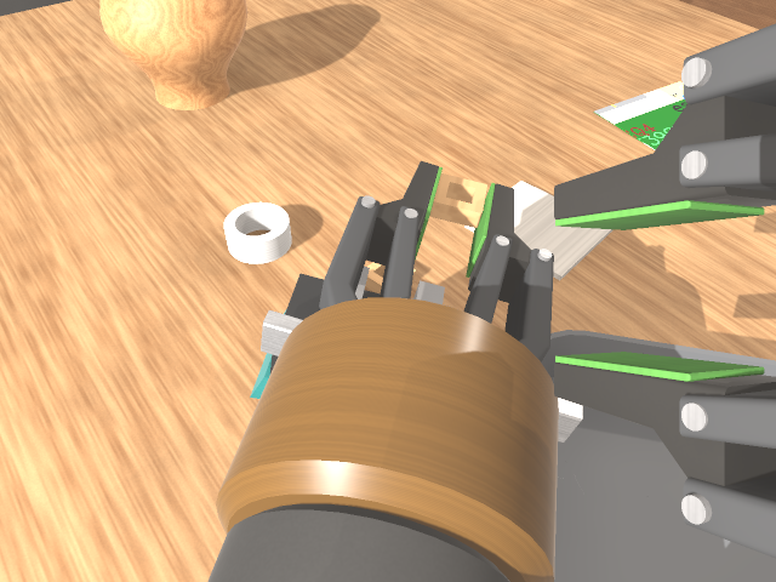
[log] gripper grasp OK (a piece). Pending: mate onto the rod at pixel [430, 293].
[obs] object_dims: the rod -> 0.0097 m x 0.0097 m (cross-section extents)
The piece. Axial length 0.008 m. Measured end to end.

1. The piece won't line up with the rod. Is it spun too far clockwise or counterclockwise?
It's spun 3° too far clockwise.
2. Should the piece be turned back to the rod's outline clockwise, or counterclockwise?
counterclockwise
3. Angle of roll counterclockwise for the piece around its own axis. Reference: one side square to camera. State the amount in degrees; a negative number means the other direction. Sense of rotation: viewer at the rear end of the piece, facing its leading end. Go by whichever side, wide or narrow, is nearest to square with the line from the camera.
2
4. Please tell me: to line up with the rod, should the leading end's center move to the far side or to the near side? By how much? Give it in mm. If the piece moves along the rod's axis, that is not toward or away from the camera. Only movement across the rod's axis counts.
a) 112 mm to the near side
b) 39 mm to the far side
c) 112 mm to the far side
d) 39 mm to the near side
d
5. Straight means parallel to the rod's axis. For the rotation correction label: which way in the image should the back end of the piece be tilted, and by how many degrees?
Right, 3°
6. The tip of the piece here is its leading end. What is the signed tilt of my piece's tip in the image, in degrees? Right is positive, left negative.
3°
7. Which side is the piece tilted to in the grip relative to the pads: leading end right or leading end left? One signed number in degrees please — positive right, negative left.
3
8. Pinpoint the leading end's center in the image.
(456, 208)
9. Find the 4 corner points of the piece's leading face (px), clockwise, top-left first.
(436, 188), (482, 199), (477, 228), (428, 216)
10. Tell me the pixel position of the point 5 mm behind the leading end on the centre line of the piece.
(459, 198)
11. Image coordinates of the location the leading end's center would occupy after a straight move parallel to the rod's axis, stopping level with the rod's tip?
(449, 228)
